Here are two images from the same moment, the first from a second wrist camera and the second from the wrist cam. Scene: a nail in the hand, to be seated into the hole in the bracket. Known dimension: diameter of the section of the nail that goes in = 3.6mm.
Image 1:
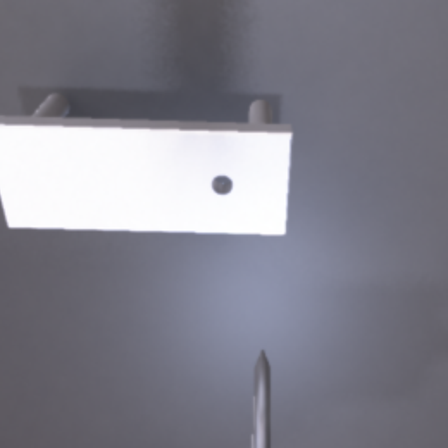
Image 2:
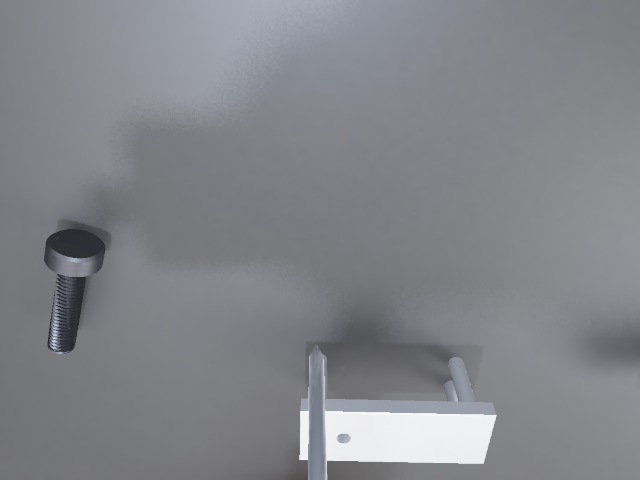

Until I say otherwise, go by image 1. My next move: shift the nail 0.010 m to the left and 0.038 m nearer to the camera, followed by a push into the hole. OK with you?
No. Swing the nail's tail end 7° nearer to the camera, pivoting on its tip. Then make that move, and guide it straight in.
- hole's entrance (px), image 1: (222, 185)
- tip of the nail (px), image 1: (262, 350)
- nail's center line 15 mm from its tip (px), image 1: (262, 404)
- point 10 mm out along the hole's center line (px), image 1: (219, 210)
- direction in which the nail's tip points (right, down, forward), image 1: [0.01, -0.70, 0.71]
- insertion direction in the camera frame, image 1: [0.00, -0.61, 0.79]
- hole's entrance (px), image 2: (343, 438)
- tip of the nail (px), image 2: (316, 345)
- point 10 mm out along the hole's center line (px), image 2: (344, 467)
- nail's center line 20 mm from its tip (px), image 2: (316, 397)
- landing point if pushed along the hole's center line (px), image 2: (316, 335)
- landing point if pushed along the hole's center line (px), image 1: (262, 339)
